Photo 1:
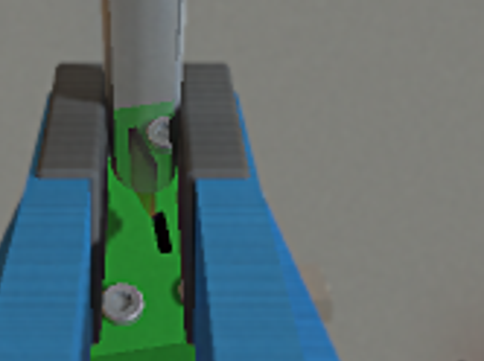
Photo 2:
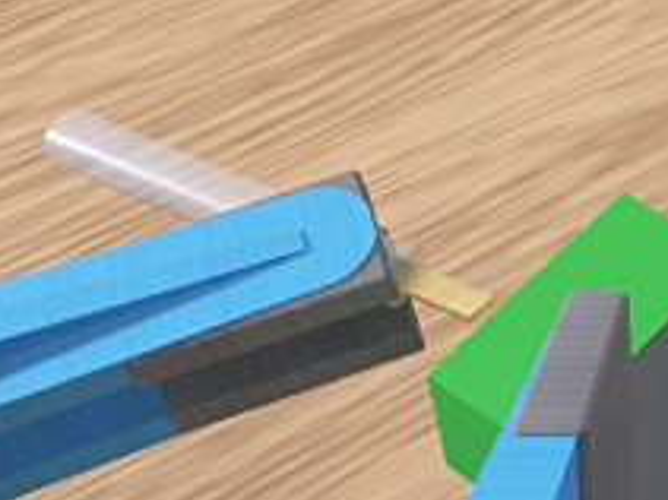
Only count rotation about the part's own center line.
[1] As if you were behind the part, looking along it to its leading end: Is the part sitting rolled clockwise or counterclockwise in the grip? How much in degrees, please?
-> Counterclockwise, 27°

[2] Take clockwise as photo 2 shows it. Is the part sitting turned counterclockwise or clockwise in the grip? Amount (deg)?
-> Clockwise, 27°

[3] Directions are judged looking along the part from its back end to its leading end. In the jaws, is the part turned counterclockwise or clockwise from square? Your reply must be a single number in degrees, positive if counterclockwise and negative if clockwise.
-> 27

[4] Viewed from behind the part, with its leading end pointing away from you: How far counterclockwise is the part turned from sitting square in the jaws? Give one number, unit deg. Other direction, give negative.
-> 27
